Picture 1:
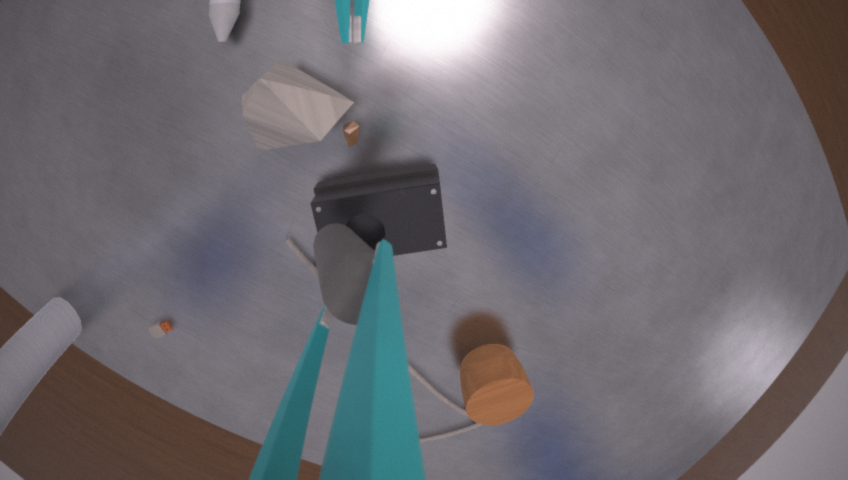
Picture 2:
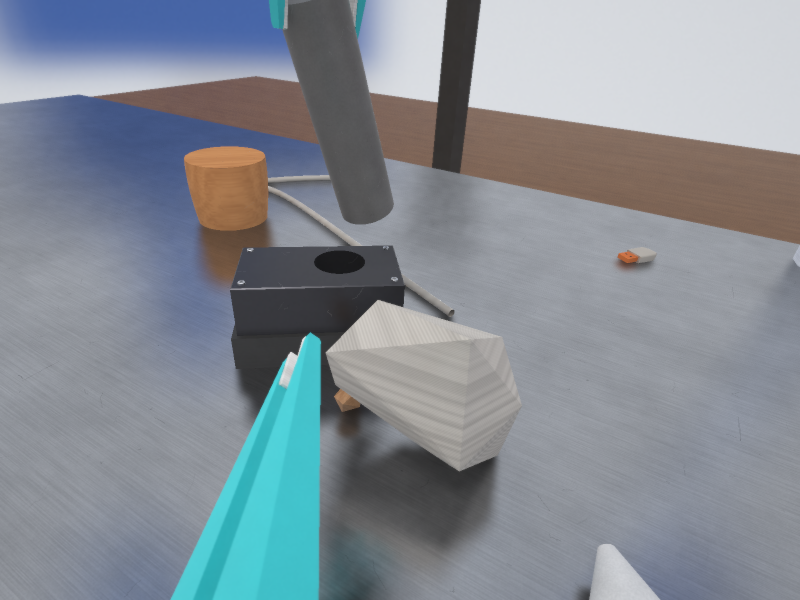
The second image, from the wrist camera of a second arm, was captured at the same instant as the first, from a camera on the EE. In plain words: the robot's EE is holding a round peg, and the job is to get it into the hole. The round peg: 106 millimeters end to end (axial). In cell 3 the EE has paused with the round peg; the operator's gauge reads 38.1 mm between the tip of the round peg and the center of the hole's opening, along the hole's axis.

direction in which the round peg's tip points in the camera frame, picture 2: [0.19, 0.68, 0.71]
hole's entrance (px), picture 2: (339, 261)
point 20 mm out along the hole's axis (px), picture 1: (363, 243)
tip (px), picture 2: (367, 207)

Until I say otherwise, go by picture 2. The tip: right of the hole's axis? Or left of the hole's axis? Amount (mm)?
right, 16.2 mm

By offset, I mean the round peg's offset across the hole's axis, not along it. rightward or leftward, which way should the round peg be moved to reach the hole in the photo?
leftward
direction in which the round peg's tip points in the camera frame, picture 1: [-0.31, -0.14, 0.94]
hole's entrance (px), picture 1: (364, 233)
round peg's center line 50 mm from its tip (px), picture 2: (344, 123)
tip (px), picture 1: (335, 246)
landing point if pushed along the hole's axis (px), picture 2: (366, 268)
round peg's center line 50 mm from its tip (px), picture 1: (343, 260)
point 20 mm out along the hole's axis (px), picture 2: (339, 231)
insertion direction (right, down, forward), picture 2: [-0.04, 0.85, 0.53]

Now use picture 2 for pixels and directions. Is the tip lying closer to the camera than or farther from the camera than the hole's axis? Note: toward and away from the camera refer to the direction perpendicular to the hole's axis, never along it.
closer

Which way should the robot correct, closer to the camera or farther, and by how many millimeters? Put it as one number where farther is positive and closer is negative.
+8.1 mm

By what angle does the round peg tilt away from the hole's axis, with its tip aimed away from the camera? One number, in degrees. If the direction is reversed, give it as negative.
13.4

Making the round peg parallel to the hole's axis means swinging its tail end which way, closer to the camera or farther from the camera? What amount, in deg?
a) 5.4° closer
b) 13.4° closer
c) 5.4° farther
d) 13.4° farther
d
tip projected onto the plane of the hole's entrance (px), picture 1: (342, 225)

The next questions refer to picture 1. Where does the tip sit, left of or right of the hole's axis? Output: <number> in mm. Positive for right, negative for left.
-18.0

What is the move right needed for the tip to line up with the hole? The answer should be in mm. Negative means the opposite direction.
18.0

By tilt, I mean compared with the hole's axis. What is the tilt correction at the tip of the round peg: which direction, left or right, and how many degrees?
Right, 8.9°
